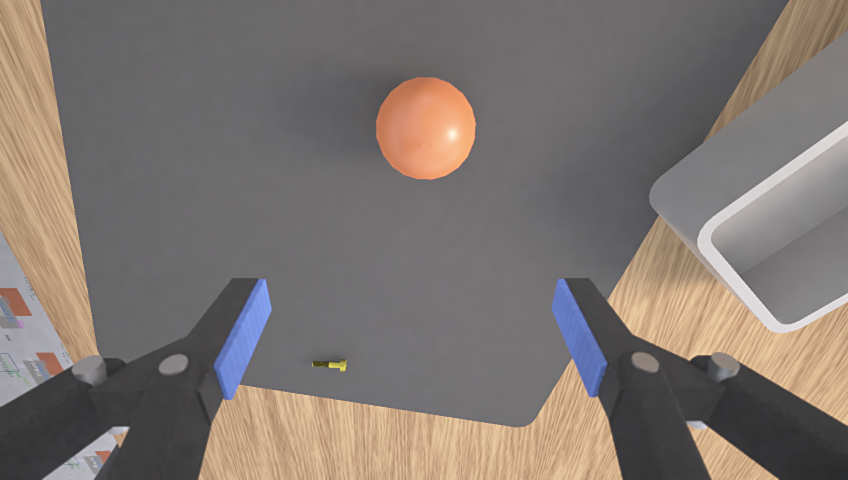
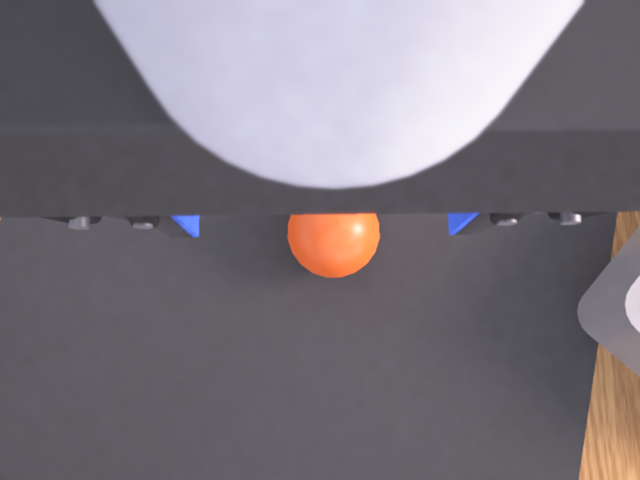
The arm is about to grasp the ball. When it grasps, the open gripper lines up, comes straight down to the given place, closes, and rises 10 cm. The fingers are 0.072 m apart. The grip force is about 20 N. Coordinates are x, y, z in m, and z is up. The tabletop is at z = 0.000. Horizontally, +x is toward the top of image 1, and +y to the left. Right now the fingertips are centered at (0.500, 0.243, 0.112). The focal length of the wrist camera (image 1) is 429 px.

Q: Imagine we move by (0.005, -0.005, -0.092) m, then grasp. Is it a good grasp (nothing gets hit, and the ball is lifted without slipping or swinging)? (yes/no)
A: yes

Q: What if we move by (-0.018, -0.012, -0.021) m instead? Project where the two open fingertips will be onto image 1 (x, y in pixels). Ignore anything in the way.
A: (337, 298) and (564, 298)

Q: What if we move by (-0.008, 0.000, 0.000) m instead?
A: (275, 319) and (549, 319)

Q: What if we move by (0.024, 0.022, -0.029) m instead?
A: (202, 160) and (460, 162)

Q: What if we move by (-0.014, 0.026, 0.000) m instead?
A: (181, 337) and (451, 336)

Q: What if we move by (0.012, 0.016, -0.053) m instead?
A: (260, 170) and (470, 171)

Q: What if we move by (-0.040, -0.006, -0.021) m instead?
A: (327, 349) and (538, 348)

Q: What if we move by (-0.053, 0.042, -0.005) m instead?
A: (172, 417) and (396, 415)
